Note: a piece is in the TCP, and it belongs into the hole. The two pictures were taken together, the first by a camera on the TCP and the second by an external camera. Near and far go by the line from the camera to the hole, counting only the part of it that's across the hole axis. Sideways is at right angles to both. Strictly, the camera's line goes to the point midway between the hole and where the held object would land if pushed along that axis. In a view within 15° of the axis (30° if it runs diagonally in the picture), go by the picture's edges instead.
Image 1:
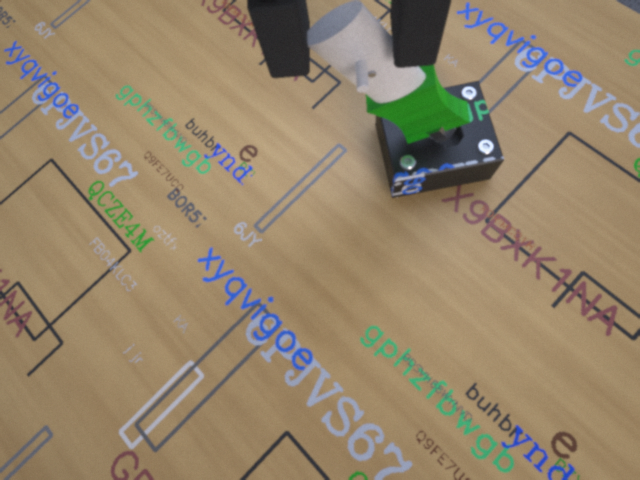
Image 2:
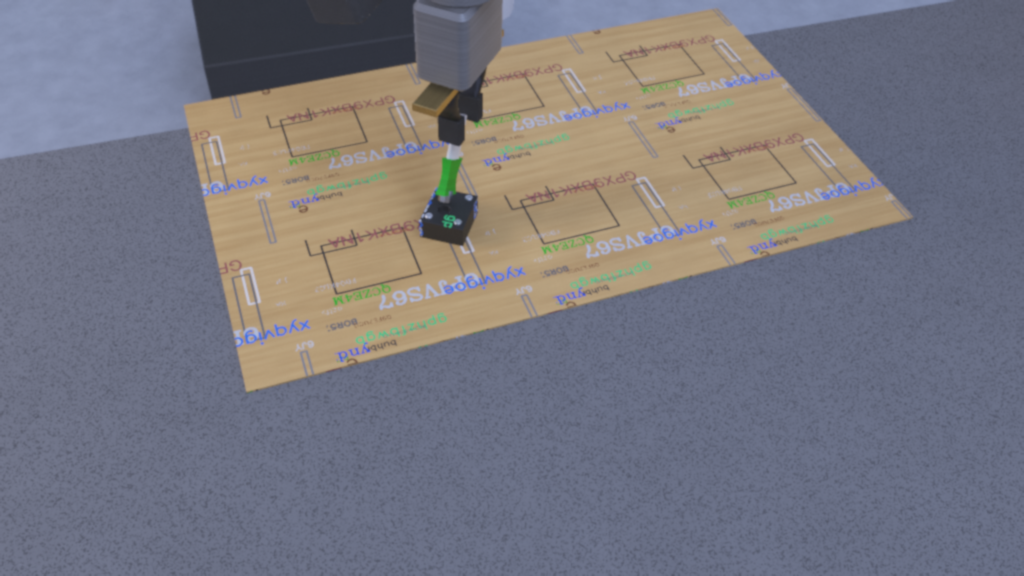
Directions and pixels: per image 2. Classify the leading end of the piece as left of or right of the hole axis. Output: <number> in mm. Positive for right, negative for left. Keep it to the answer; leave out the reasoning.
+0.5
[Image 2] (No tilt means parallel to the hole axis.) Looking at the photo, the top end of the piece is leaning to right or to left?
right
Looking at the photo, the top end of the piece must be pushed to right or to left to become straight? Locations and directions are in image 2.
left
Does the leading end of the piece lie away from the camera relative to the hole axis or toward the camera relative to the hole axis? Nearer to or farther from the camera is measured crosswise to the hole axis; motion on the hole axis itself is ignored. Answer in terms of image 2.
away
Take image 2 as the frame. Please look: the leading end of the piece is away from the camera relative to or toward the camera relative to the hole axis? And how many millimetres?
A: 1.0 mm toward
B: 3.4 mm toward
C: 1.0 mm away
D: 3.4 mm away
D
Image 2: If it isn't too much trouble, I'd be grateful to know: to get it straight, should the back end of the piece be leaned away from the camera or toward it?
Toward
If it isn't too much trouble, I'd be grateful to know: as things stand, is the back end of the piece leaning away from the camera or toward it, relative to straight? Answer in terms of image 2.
Away
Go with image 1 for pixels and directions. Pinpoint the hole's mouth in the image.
[448, 133]
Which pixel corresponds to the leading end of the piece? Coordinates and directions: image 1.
[442, 129]
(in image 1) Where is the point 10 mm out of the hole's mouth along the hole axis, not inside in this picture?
[455, 118]
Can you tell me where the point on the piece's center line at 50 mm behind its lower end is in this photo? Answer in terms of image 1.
[364, 55]
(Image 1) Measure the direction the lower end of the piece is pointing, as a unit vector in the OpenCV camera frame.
[0.62, 0.16, 0.76]
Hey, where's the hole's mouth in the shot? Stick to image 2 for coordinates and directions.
[444, 209]
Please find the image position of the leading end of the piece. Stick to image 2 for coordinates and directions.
[444, 201]
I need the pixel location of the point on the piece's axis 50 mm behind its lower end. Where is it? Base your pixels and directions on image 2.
[457, 133]
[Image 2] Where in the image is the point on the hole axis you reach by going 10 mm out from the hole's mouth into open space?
[443, 199]
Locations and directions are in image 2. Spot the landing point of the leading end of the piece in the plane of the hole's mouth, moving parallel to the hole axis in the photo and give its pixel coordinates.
[444, 206]
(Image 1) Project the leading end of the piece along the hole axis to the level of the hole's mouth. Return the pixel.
[440, 137]
